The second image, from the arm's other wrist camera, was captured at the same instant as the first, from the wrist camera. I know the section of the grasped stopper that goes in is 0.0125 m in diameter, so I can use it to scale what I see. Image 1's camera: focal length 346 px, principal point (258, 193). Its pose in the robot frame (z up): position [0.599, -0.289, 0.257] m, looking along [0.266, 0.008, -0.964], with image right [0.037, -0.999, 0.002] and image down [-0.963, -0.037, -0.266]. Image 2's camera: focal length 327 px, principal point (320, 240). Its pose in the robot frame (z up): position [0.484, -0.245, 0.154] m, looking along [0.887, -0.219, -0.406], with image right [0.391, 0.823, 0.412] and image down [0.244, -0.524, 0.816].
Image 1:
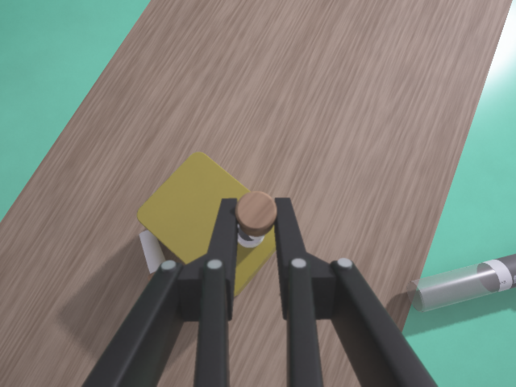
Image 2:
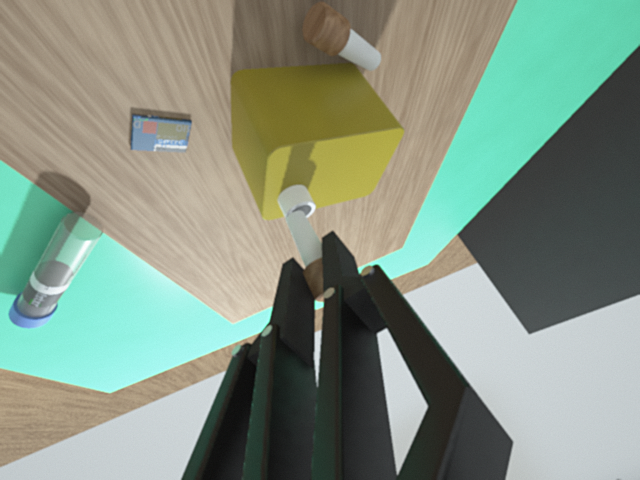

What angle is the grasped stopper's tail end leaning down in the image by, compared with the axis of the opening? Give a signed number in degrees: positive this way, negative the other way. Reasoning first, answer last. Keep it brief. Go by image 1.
Tip at (256, 230)
30 mm back along its center line: (256, 218)
If it were straight, that would be at (256, 220)
The difference has a component of 1.3 px up in the image
At about 2.1 px/mm, that's 1.3 / 2.1 = 0.6 mm
Its tail end leans asin(0.6 / 30) = 1° that way, so its tip points down in the image
Answer: -1
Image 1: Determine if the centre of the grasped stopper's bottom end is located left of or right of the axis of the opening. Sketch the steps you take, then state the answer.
Tip at (256, 230), opening at (249, 229)
Gap along the axis ≈ 0.3 mm
Pushed straight in, it lands at (256, 230)
Its miss has a component of 7.0 px right
Scale that way ≈ 1.81 px/mm
Offset = 7.0 / 1.81 = 3.9 mm
Answer: Right
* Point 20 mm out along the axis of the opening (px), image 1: (248, 222)
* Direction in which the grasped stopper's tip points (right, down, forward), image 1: [0.00, 0.29, 0.96]
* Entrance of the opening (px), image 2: (300, 212)
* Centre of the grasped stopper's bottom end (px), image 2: (294, 216)
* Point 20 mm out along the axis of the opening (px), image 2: (316, 243)
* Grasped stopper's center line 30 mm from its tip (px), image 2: (318, 264)
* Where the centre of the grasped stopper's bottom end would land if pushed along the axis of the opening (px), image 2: (294, 216)
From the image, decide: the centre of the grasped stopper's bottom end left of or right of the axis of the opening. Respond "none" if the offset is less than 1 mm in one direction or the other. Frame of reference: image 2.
Left
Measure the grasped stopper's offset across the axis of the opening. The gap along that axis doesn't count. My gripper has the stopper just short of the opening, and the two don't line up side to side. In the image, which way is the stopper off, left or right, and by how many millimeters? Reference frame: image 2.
Left, 3.9 mm
